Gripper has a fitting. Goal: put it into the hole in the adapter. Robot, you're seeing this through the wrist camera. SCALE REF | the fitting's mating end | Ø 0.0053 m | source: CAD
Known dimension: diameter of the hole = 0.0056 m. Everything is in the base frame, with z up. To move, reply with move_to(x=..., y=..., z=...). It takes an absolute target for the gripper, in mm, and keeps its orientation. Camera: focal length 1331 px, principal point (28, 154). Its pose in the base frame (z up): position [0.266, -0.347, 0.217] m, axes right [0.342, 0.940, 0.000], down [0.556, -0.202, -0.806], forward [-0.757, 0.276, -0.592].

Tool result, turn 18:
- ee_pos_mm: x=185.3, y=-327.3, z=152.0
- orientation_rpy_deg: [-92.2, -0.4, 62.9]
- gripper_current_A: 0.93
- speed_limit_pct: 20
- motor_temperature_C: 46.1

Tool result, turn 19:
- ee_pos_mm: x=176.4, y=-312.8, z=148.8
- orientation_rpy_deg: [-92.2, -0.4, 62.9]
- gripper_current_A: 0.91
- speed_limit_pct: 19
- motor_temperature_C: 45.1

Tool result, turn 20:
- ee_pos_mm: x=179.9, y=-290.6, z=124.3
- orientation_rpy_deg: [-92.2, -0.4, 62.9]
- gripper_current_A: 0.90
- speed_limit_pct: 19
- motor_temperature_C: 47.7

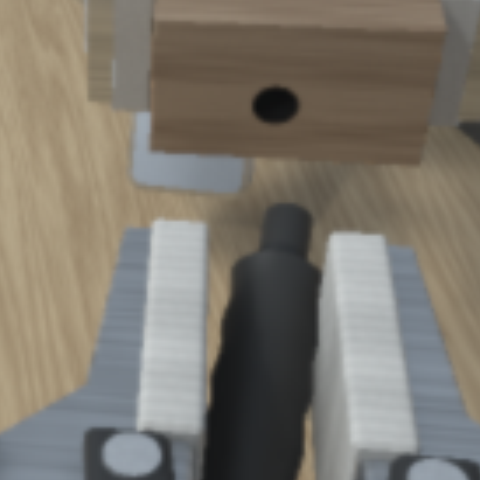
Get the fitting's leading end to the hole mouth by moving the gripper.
move_to(x=162.2, y=-282.7, z=125.7)
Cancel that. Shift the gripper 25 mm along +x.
move_to(x=204.9, y=-290.6, z=124.3)
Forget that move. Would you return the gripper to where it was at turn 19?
move_to(x=176.4, y=-312.8, z=148.8)
